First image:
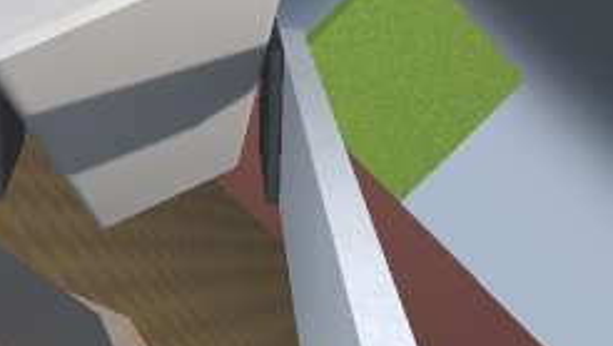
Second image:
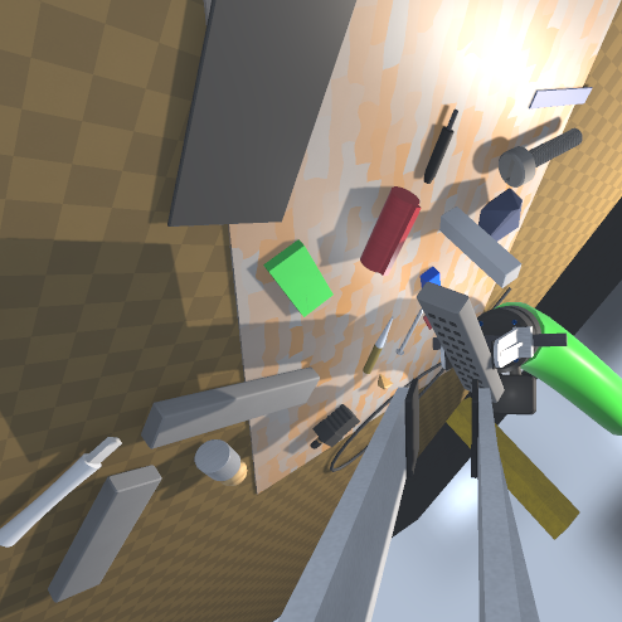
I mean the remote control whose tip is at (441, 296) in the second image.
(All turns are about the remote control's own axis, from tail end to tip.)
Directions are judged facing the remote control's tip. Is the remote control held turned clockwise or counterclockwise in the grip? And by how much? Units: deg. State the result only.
clockwise, 26°
